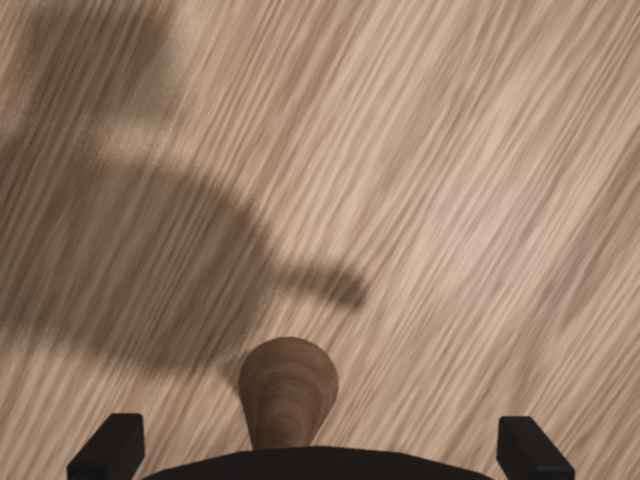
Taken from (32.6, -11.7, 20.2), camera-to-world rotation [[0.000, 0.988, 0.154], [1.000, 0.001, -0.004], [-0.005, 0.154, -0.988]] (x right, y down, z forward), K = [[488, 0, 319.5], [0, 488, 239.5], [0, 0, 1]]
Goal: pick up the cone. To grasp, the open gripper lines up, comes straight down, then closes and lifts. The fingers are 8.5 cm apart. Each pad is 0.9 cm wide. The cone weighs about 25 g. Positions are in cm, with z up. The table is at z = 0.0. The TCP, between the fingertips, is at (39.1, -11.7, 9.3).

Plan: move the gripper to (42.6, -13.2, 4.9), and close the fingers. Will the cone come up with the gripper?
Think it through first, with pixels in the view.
Open fingertips: (154, 458) and (402, 459)
Their height above the table: 4.9 cm
Way in: clear.
The fingers overlap it by 2.3 cm from their tips.
Width at the pads: 1.7 cm
Once gripped, the pads press on it about 15° from head-on.
Weight: about 25 g
Center of mass: (285, 407), 0.4 cm horizontally from the middle of where it's gripped
The pads can hold that.
Answer: Yes
